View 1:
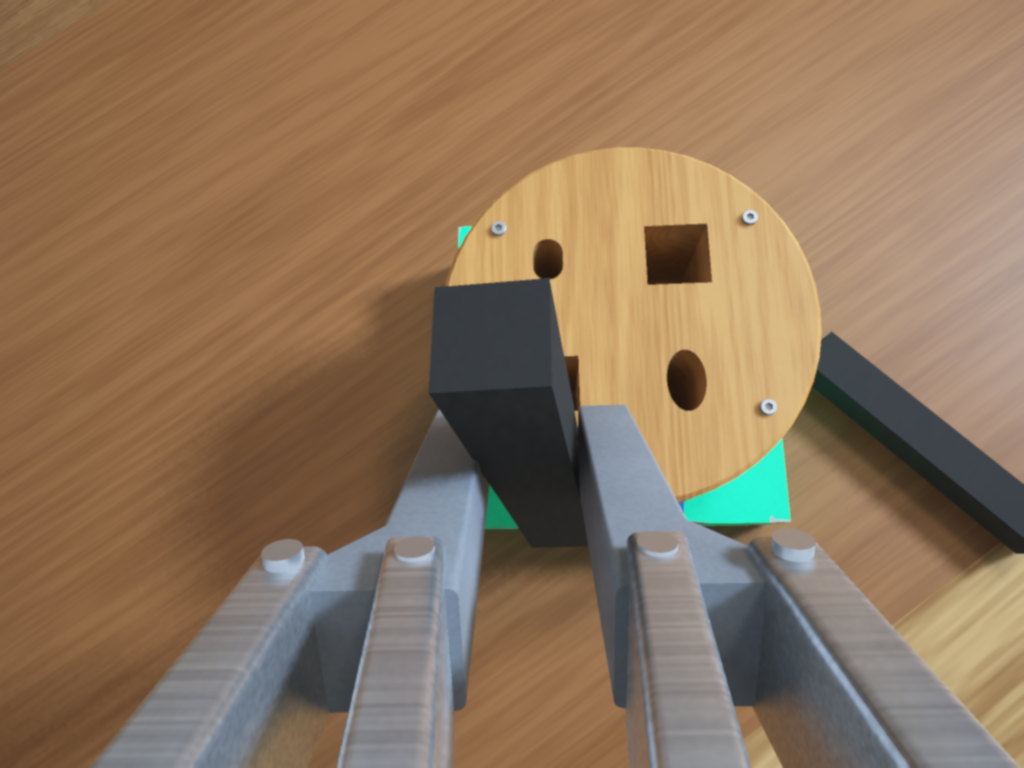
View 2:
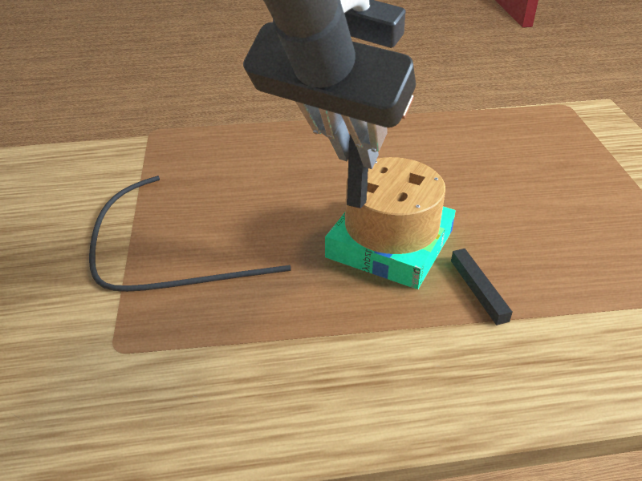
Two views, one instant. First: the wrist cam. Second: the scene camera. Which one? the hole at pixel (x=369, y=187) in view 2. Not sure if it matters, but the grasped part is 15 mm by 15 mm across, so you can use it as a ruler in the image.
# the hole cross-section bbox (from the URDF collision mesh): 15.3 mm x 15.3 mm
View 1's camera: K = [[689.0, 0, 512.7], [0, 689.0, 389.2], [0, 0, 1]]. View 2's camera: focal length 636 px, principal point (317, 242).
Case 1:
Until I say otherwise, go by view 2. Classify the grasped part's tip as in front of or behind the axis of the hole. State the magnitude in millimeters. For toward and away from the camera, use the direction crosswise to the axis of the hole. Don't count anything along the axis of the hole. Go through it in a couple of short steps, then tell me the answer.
View 2: tip at (356, 203), hole at (369, 187)
View 1: tip at (560, 517), hole at (551, 383)
Let g be the gap along the axis, d the offset away from view 2's camera, and s the offset to the right in view 2
s ≈ -12.4 mm
In view 2 it looks -17.1 mm out along the axis: 0.81 g + 0.58 d + 0.01 s = -17.1
In view 1 it looks -34.0 mm out along the axis: 0.23 g + 0.91 d + 0.33 s = -34.0
Solving: g = 3.1 mm, d = -33.7 mm
Final answer: 33.7 mm in front

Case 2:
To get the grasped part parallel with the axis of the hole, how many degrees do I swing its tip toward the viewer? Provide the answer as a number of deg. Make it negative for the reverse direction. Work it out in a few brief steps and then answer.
If it were straight, the grasped part would be seen about 53° from end-on
It's seen about 64° from end-on
Its top leans 64 - 53 = 11° away from the viewer, so its tip points toward the viewer
Final answer: -11

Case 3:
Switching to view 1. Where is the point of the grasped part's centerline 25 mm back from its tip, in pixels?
(550, 491)

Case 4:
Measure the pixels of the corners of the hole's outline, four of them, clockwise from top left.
(522, 357), (578, 355), (580, 411), (523, 412)

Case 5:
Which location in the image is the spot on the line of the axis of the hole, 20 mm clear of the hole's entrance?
(549, 364)

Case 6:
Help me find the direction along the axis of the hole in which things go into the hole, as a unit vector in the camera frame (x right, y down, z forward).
[0.07, 0.22, 0.97]

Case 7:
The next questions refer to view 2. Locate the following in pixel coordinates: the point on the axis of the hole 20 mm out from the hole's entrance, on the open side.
(370, 171)

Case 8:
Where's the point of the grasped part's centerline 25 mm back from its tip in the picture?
(357, 181)

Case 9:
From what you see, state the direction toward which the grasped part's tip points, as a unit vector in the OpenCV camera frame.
[-0.01, 0.87, 0.49]

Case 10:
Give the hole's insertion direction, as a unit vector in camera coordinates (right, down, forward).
[0.01, 0.76, 0.65]

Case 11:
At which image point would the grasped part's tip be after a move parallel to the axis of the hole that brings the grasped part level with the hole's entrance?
(356, 206)

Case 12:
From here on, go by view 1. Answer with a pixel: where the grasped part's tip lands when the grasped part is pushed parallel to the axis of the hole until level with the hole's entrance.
(560, 517)
